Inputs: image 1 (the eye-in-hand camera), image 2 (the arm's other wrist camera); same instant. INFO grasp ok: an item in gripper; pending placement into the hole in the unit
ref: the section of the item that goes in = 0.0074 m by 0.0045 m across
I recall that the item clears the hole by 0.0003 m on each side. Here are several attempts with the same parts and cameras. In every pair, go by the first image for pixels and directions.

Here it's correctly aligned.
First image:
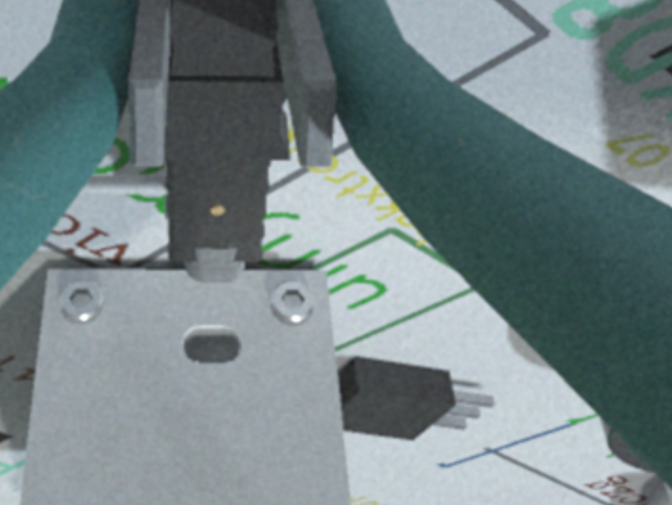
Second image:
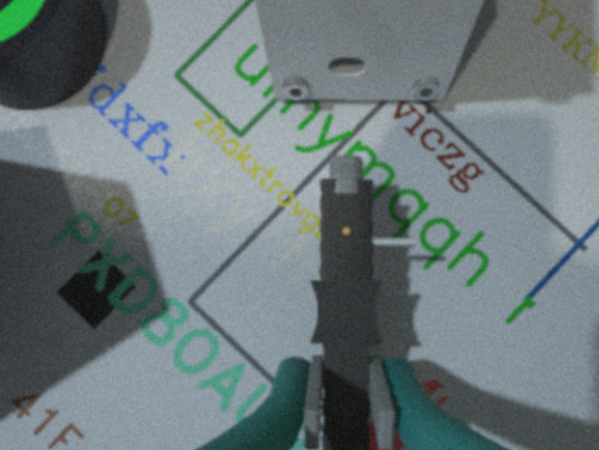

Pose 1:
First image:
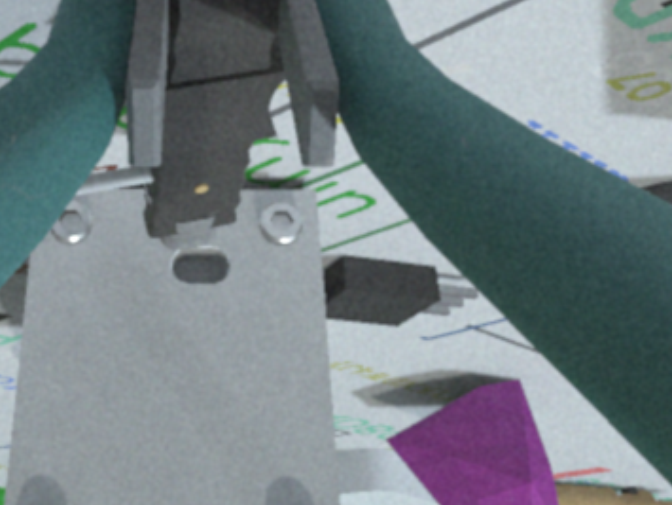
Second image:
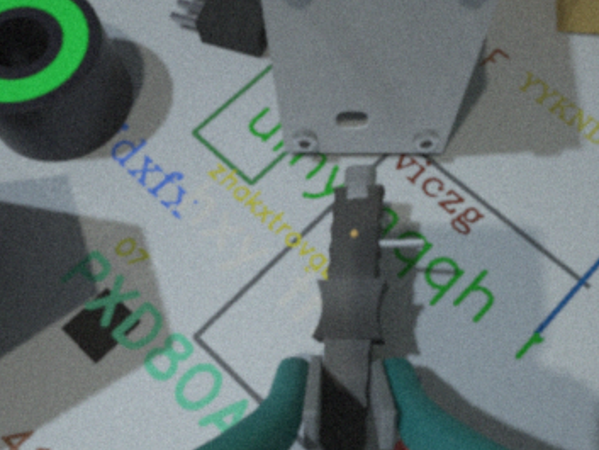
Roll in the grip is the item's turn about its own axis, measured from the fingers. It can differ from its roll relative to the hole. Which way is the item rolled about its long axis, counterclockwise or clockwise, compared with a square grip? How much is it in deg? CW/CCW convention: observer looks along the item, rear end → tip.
14° counterclockwise
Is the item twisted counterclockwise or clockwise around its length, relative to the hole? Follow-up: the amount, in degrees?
13° counterclockwise
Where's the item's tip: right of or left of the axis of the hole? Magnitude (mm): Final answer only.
2 mm left
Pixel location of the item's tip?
[187, 233]

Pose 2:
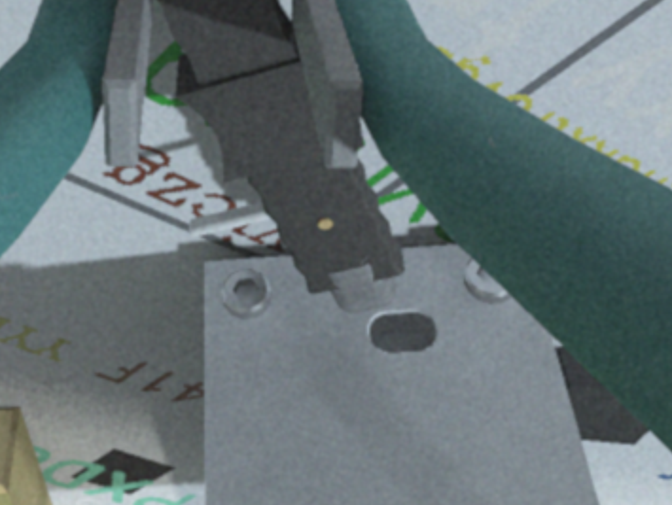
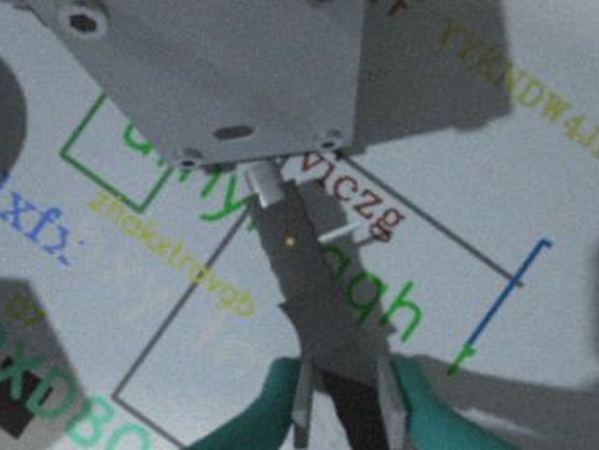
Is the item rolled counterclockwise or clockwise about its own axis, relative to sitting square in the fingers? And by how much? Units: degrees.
2° clockwise
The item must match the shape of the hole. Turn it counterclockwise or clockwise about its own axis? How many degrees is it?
0°
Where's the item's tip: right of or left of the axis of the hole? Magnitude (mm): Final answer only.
4 mm left
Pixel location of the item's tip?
[367, 294]

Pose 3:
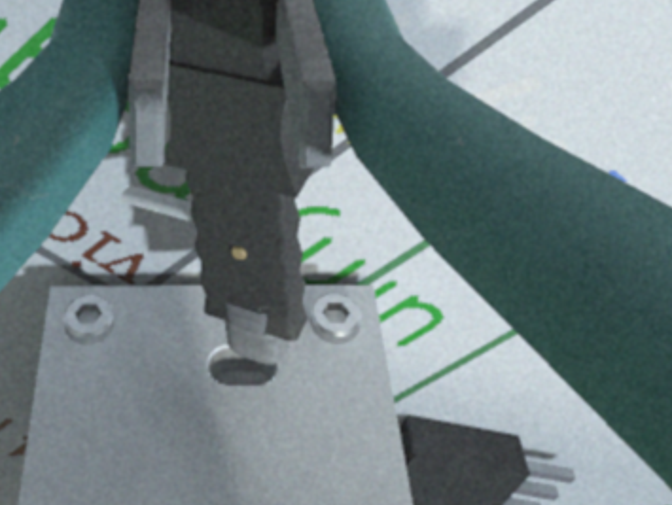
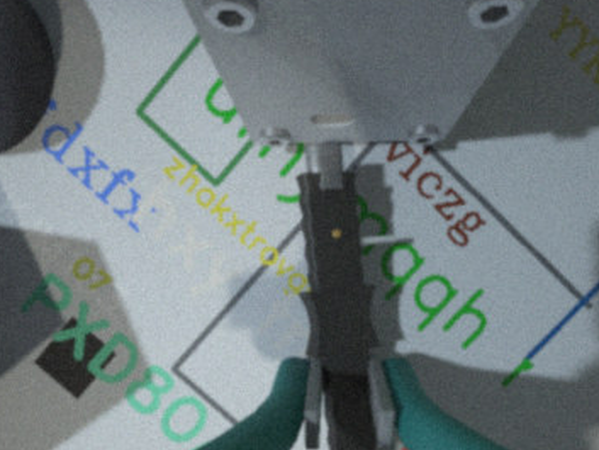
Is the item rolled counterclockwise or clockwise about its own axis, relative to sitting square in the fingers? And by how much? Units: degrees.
26° clockwise
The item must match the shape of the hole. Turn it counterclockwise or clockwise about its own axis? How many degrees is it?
26° counterclockwise
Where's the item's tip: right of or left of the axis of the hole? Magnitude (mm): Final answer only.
2 mm right
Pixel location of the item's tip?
[258, 345]
